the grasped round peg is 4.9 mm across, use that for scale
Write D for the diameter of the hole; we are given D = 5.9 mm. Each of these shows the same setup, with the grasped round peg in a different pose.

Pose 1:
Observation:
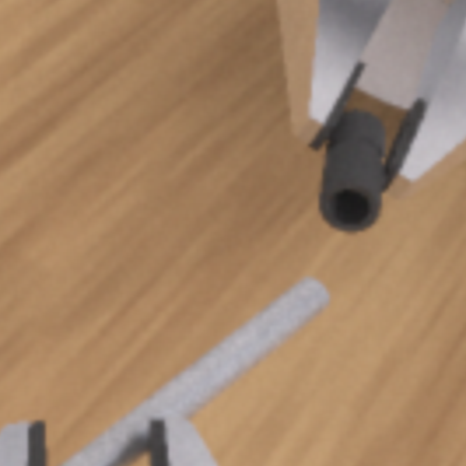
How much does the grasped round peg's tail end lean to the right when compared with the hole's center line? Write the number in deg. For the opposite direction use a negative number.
-30
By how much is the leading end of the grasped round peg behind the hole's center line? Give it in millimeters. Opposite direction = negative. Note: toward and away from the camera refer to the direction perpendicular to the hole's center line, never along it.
-2.5

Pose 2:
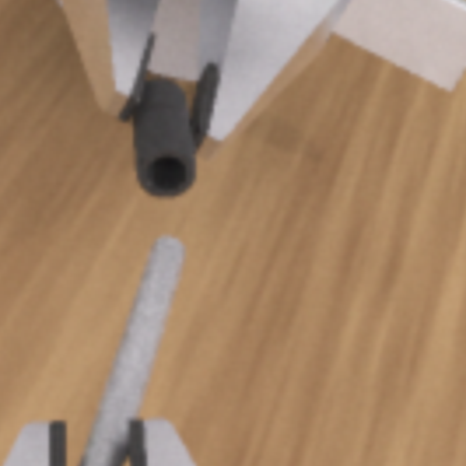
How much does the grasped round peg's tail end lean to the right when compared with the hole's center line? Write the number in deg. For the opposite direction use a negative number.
-14
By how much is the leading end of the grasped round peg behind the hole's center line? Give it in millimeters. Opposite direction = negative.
-0.8

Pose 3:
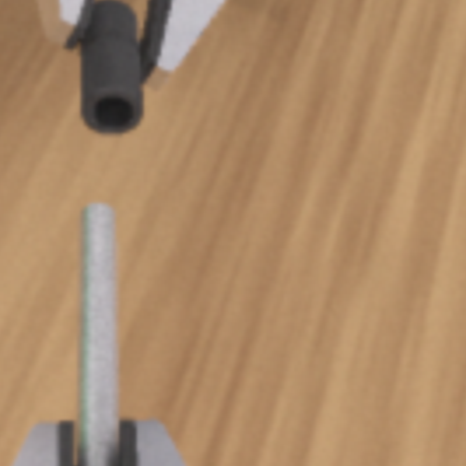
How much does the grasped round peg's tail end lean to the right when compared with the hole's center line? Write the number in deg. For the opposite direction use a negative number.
-1
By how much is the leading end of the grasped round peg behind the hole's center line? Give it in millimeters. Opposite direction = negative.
3.7

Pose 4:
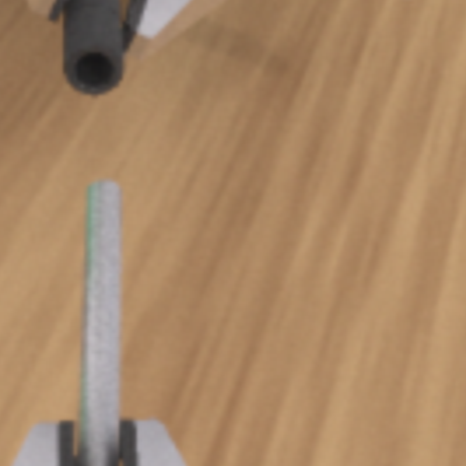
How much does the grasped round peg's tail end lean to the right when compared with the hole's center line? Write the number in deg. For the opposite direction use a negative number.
-3
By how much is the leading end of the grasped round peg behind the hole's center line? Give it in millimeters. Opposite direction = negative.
3.1

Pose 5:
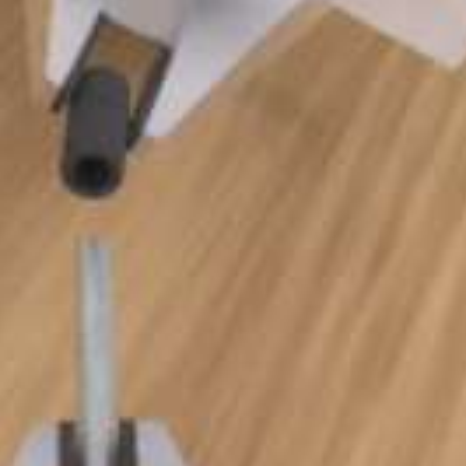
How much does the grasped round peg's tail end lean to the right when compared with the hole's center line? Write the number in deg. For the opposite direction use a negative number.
4
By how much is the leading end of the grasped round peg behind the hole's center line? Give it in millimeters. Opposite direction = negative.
6.8

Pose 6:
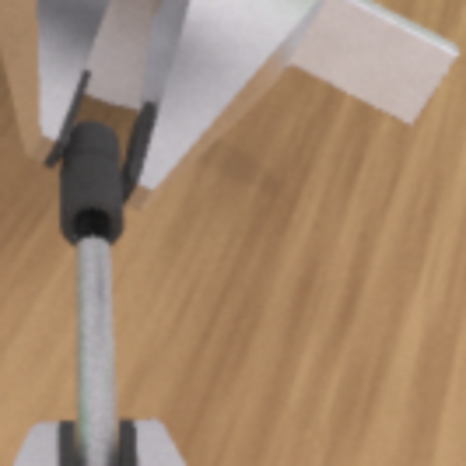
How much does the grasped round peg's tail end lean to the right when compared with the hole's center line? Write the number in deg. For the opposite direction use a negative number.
0
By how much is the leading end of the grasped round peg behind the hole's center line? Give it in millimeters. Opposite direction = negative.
0.0

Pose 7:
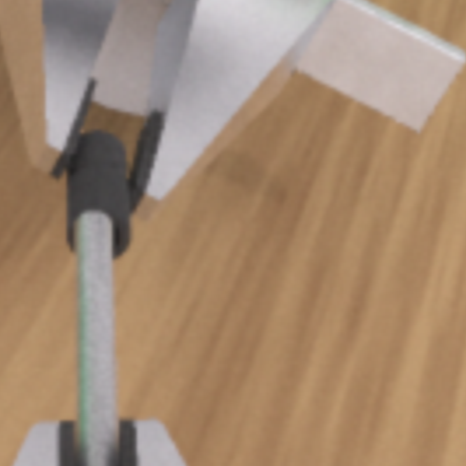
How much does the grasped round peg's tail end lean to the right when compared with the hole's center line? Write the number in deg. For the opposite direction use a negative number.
0
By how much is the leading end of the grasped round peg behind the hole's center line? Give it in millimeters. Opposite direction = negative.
-4.3

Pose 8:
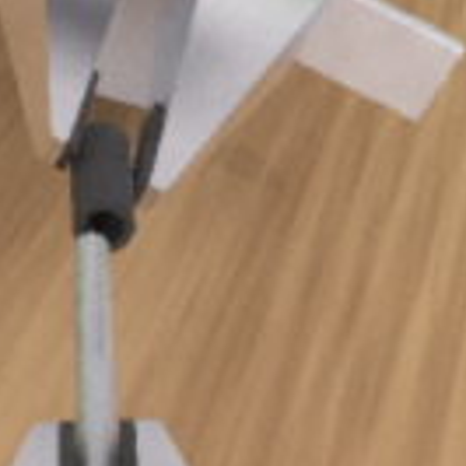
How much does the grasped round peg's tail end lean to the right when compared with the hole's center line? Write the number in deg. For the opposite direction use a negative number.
0
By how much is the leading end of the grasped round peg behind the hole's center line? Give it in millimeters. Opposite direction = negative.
-0.9
